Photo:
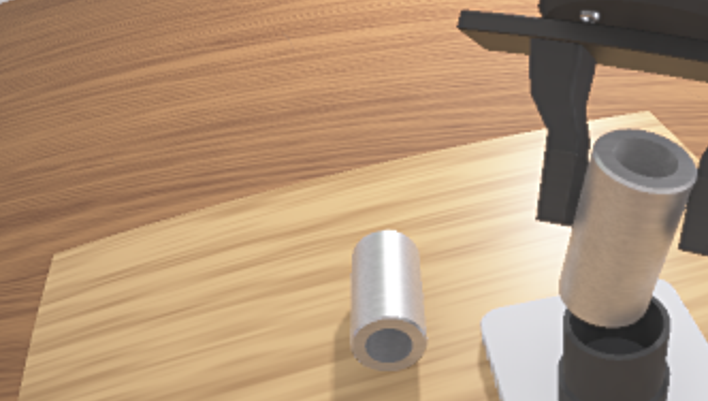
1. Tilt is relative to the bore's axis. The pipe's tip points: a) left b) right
a

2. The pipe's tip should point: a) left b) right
b

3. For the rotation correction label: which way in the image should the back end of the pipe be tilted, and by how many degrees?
Left, 10.7°

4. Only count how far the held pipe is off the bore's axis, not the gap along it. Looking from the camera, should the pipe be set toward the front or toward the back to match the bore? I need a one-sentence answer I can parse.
It should be set toward the front.

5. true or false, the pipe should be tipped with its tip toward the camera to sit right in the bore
true

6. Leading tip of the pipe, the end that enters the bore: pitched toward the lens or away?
Away

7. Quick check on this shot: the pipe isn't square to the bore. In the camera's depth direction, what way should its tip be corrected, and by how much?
Toward the camera, 3.1°

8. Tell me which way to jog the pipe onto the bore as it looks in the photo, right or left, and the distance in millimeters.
Right, 4 millimeters
